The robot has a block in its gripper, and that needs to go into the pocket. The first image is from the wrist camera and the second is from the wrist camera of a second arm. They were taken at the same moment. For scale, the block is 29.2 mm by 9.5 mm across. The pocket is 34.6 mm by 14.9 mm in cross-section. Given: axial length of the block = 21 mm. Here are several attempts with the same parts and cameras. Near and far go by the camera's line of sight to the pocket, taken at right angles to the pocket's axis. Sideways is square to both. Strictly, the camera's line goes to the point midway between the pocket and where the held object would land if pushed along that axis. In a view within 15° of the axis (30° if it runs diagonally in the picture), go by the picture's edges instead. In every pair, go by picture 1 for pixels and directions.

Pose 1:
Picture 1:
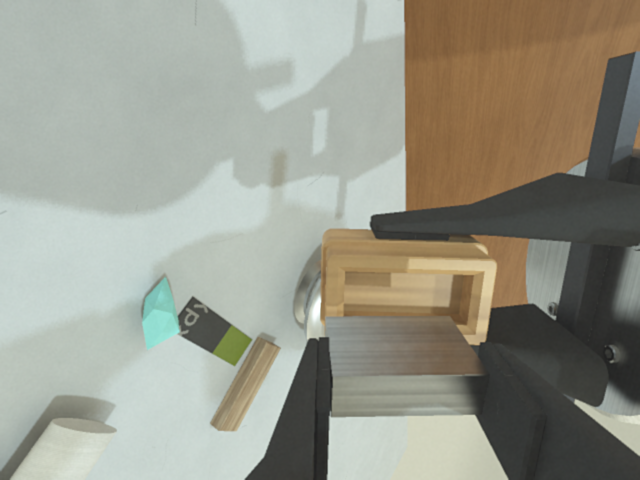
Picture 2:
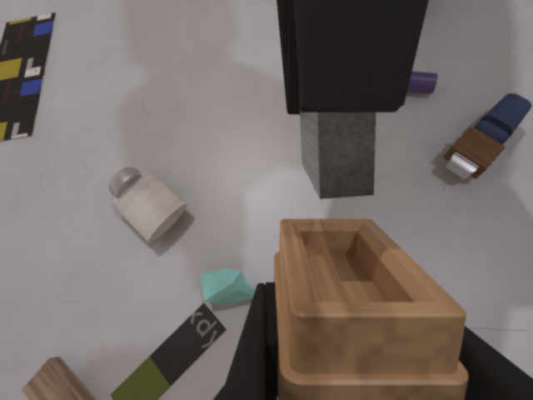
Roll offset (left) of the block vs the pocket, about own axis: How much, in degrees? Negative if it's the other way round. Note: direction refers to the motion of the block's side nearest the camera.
0
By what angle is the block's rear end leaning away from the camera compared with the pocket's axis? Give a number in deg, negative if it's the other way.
6
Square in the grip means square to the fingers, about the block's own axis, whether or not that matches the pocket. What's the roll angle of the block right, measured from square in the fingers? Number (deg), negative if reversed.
0

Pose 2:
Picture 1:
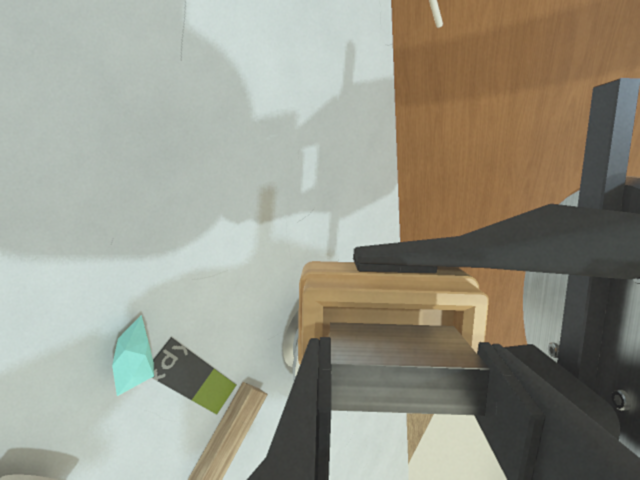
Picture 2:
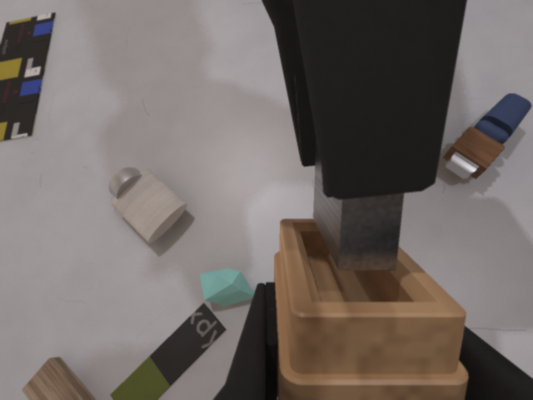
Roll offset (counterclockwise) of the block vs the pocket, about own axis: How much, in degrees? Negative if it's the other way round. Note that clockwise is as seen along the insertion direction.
0
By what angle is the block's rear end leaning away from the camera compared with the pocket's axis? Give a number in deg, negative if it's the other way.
0
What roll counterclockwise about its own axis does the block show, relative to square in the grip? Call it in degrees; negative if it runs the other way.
0
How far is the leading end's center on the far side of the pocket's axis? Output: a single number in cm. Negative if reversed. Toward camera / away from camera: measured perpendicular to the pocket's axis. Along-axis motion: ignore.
-0.07
